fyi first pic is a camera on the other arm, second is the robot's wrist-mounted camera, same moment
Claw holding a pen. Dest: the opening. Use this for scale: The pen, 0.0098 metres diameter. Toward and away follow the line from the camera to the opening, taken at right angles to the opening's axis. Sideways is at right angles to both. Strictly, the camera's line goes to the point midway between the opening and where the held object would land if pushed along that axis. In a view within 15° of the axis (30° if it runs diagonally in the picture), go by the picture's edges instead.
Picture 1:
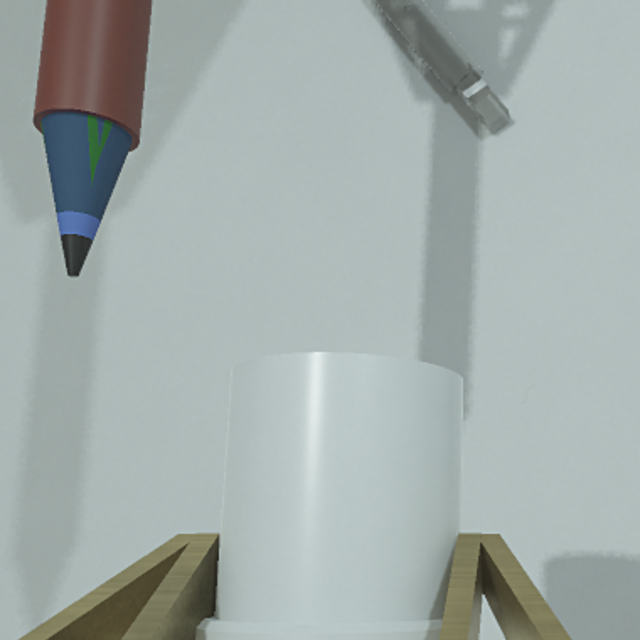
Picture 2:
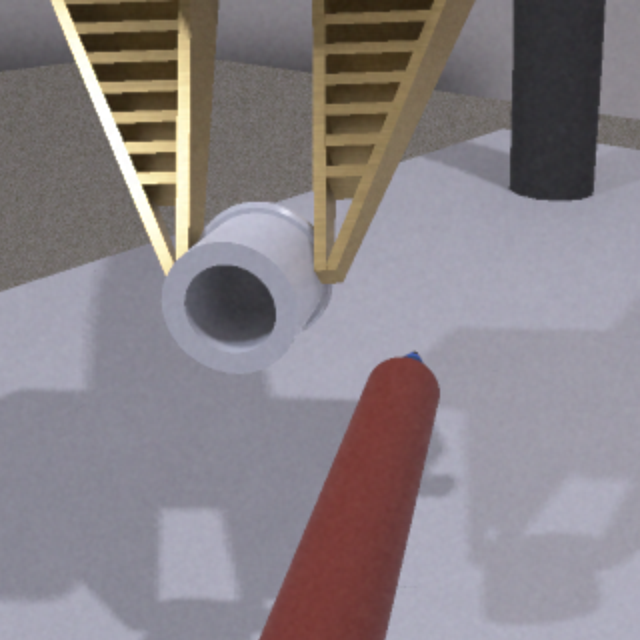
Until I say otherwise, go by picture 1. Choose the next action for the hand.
Move the pen 25 mm to the right and 15 mm nearer to the camera. Then slide it straight in.
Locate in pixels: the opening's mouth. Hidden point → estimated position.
(350, 379)
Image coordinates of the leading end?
(73, 275)
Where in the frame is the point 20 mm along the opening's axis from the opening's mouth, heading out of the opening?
(358, 176)
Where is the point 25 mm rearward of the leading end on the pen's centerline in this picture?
(96, 47)
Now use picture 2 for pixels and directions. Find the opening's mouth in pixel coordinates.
(230, 309)
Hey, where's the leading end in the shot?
(415, 354)
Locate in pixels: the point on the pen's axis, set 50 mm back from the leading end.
(364, 513)
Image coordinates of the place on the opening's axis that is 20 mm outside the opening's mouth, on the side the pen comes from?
(191, 351)
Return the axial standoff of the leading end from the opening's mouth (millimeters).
11 mm
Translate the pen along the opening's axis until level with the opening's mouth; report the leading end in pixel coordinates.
(422, 330)
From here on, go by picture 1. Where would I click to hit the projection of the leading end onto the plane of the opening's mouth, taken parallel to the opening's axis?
(61, 388)
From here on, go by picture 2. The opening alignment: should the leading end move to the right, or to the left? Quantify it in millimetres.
Left, 26 mm
